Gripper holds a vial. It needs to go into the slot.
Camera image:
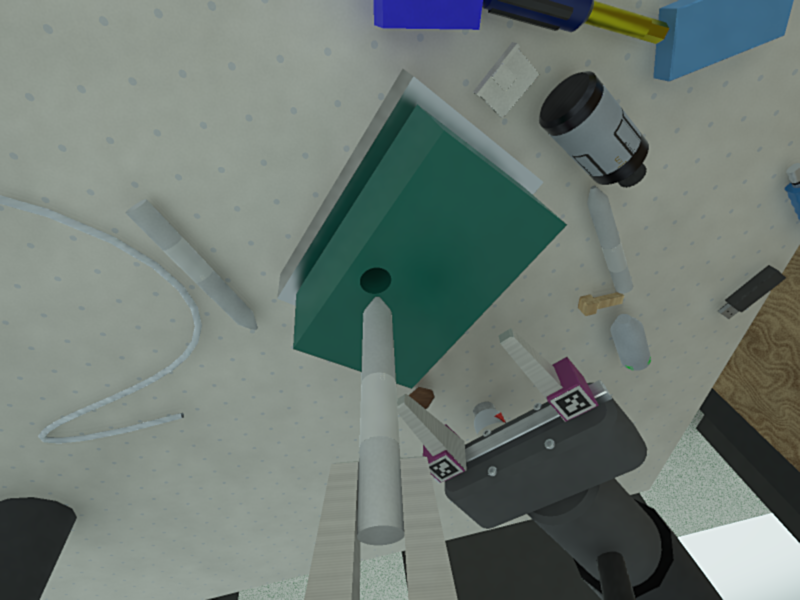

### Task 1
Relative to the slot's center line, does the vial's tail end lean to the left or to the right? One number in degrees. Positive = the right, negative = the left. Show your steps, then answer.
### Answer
Leading end at (377, 299)
50 mm back along its center line: (378, 400)
If it were straight, that would be at (398, 398)
The difference has a component of 20.1 px to the left
At about 3.32 px/mm, that's 20.1 / 3.32 = 6.1 mm
Its tail end leans asin(6.1 / 50) = 7° that way, so its leading end points to the right
=> -7
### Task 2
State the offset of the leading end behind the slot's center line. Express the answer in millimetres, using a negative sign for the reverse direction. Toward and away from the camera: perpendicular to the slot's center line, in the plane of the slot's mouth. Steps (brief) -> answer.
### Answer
Leading end at (377, 299), slot at (375, 281)
Gap along the axis ≈ 2.0 mm
Pushed straight in, it lands at (376, 296)
Its miss has a component of 15.4 px away from the viewer
Scale that way ≈ 2.01 px/mm
Offset = 15.4 / 2.01 = 7.7 mm
=> 7.7
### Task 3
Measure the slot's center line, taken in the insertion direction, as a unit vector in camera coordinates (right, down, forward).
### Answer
[-0.18, -0.60, 0.78]
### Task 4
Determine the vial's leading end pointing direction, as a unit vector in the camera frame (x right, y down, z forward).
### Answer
[-0.06, -0.61, 0.79]
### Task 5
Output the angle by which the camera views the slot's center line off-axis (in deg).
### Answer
35°
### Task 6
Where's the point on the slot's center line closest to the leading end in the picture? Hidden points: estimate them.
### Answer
(376, 283)
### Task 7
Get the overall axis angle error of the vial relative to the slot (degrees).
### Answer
7°
